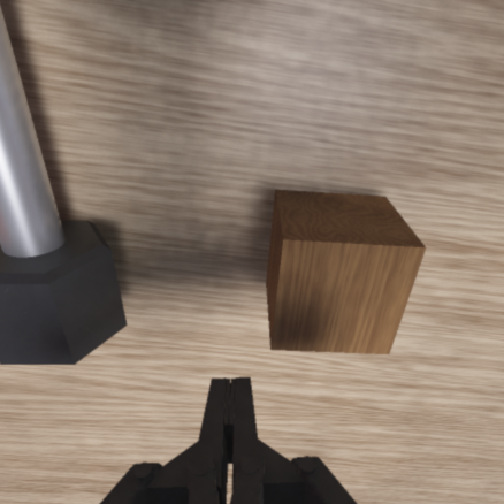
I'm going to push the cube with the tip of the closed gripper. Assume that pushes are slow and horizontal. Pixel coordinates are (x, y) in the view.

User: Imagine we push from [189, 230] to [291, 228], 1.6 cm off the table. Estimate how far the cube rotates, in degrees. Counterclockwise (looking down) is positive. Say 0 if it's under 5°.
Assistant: -21
